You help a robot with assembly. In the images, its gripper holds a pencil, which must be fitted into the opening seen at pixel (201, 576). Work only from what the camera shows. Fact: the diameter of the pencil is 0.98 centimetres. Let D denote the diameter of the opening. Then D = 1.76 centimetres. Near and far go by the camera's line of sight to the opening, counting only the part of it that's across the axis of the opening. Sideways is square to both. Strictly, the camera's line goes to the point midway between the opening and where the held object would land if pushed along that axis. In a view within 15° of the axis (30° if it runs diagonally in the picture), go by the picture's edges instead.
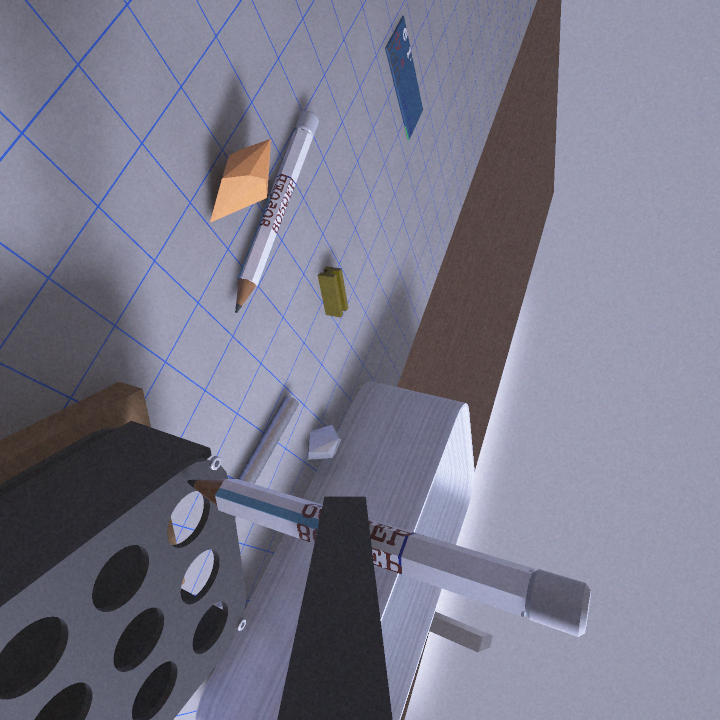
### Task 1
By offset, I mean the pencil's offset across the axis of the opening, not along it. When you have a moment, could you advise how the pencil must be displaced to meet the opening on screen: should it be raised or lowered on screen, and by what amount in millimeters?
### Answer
Lowered, 23 mm
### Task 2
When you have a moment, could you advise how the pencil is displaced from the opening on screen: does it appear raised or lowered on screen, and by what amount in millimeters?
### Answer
Raised, 23 mm
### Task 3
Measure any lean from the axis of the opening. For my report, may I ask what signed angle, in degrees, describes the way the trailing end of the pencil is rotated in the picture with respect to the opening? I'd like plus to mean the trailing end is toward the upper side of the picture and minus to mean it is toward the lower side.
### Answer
+1.8°
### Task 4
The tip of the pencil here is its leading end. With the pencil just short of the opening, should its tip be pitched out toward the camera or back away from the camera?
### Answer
Out toward the camera
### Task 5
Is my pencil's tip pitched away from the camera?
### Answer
Yes.
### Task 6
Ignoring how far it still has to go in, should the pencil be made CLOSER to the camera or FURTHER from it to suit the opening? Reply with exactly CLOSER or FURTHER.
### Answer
FURTHER
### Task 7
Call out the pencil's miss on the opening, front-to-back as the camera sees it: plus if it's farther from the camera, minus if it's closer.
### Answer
-31 mm
